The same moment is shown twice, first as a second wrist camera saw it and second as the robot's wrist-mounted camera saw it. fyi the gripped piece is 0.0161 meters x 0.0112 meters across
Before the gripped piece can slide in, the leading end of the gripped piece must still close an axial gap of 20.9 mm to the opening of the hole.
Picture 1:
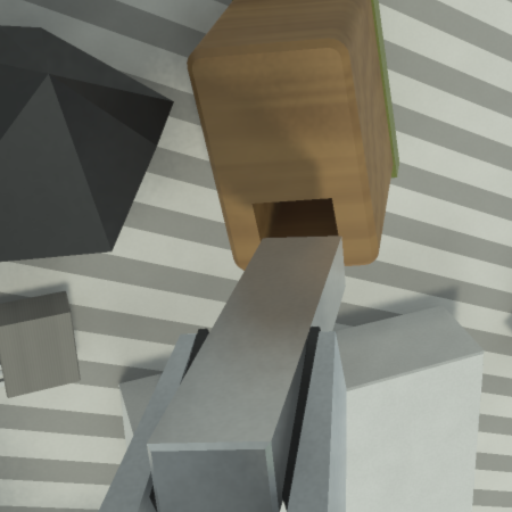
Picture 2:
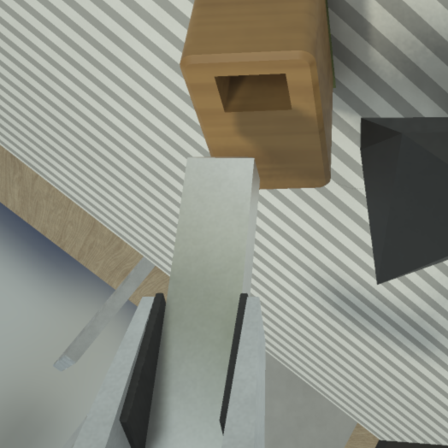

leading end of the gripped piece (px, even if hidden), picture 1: (305, 261)
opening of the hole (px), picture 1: (296, 226)
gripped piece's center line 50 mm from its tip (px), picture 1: (248, 396)
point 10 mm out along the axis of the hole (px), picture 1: (289, 250)
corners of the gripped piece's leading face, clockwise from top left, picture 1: (267, 239), (339, 237), (342, 281), (271, 283)
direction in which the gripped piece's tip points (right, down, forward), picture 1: [0.02, -0.30, 0.95]
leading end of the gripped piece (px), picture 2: (224, 166)
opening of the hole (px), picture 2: (254, 93)
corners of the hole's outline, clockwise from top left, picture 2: (214, 76), (285, 73), (292, 109), (224, 112)
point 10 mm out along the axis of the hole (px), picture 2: (250, 122)
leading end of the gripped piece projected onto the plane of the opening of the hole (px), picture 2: (234, 105)
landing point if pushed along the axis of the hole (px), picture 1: (320, 209)
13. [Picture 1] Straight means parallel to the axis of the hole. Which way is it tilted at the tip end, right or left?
right
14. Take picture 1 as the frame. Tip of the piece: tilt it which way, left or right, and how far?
3° to the left
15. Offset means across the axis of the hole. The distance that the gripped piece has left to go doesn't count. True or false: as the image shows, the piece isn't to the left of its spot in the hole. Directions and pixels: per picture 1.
True
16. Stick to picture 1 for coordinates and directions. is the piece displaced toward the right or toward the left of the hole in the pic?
toward the right
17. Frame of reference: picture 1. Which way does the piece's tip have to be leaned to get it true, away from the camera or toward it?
Toward
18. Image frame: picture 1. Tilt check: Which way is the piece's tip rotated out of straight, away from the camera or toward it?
The tip is rotated 10° away from the camera.
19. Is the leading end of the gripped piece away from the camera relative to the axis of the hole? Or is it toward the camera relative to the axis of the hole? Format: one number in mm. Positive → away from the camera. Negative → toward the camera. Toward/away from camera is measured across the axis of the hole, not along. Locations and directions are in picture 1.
-6.1
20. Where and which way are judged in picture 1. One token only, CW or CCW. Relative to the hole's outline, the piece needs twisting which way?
CCW
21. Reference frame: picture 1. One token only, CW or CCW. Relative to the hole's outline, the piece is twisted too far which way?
CW
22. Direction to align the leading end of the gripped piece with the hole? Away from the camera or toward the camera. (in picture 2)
toward
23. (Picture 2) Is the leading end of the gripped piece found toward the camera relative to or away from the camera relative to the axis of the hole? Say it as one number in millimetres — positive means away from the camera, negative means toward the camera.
5.5
